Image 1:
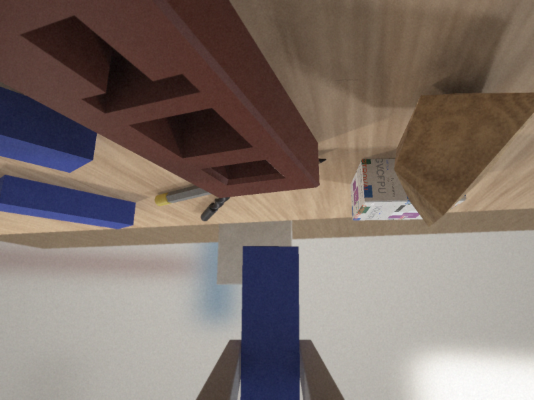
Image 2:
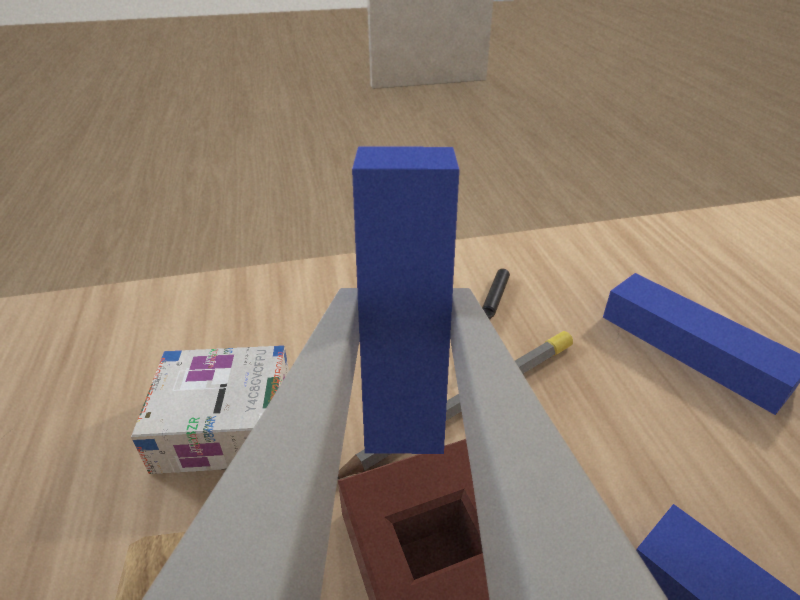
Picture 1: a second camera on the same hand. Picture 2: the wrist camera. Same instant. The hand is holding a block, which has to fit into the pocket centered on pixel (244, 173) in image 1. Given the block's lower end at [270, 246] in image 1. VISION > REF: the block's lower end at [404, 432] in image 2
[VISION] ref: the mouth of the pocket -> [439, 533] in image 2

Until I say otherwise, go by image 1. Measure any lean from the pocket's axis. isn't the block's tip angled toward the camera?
yes

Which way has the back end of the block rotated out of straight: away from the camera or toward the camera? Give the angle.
Away from the camera, 8°

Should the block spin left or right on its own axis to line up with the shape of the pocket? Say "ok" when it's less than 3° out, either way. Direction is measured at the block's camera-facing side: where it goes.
left

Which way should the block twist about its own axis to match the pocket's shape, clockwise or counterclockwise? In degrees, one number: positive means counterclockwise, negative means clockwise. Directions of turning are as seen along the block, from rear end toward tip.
21

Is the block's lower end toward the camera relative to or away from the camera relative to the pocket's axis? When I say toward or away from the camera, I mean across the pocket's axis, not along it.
away

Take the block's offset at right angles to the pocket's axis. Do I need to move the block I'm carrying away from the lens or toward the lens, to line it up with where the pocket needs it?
I need to move it toward the lens.

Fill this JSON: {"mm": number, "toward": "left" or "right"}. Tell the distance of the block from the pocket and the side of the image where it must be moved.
{"mm": 11.6, "toward": "left"}

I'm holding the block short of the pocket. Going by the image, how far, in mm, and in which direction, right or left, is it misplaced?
11.6 mm, right
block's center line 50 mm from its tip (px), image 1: [270, 365]
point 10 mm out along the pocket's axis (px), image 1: [243, 196]
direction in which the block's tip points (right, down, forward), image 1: [0.00, -0.99, 0.15]
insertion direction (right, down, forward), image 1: [0.00, -0.96, 0.28]
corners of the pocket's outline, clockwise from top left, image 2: [392, 520], [461, 495], [488, 547], [414, 576]
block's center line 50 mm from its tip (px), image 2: [405, 292]
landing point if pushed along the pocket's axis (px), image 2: [404, 483]
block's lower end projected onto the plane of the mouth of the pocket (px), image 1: [270, 186]

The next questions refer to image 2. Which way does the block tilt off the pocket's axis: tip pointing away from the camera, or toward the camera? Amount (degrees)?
toward, 8°
